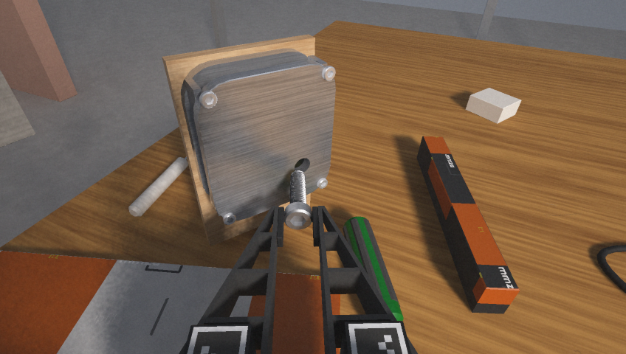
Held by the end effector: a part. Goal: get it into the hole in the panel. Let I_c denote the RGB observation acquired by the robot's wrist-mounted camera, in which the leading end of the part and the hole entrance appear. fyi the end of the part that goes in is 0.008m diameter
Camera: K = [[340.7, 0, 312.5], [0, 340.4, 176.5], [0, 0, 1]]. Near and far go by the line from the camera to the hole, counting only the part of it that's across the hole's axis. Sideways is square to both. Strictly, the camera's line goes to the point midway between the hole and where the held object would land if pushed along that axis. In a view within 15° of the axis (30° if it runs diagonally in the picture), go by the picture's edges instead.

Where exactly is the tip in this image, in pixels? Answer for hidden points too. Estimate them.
(298, 176)
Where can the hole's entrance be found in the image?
(302, 165)
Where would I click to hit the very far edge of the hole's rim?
(306, 170)
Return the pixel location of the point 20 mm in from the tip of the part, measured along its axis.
(298, 202)
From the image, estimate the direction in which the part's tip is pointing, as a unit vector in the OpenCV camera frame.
[-0.04, -0.61, 0.79]
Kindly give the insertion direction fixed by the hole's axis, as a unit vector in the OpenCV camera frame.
[-0.53, -0.54, 0.66]
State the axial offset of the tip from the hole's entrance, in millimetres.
7
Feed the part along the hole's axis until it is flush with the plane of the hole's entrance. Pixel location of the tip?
(291, 169)
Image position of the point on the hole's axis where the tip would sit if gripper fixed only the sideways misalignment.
(308, 172)
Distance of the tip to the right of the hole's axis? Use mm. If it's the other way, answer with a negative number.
-5
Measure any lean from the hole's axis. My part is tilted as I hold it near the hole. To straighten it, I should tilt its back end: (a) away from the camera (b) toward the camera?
a
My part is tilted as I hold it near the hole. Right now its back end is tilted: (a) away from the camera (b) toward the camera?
b
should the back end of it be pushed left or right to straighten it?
right
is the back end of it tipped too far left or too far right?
left
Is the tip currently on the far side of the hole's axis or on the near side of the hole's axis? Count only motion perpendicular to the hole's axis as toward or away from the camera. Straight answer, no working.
near side
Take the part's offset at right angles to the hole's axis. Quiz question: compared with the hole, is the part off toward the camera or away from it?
Toward it
